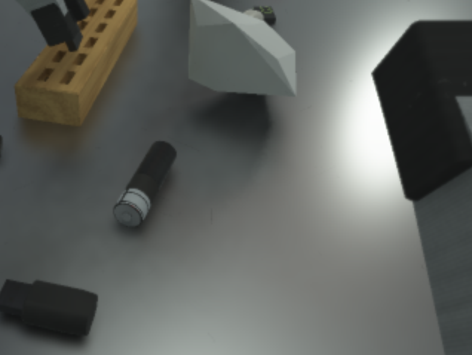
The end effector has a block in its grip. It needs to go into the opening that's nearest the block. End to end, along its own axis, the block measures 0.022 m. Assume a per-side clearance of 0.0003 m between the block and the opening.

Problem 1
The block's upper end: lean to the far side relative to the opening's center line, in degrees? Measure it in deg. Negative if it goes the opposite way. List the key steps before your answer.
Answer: Tip at (76, 45)
10 mm back along its center line: (70, 32)
If it were straight, that would be at (76, 30)
The difference has a component of 0.6 px to the near side
At about 0.74 px/mm, that's 0.6 / 0.74 = 0.8 mm
Its upper end leans asin(0.8 / 10) = 5° that way, so its tip points to the far side
Final answer: -5
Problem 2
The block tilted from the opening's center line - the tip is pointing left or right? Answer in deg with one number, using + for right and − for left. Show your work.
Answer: Tip at (76, 45)
10 mm back along its center line: (70, 32)
If it were straight, that would be at (76, 30)
The difference has a component of 5.2 px left
At about 1.68 px/mm, that's 5.2 / 1.68 = 3.1 mm
Its upper end leans asin(3.1 / 10) = 18° that way, so its tip points right
Final answer: 18
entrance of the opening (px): (80, 59)
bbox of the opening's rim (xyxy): [71, 53, 88, 65]
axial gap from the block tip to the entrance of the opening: 10.2 mm
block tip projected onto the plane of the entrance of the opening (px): (77, 60)
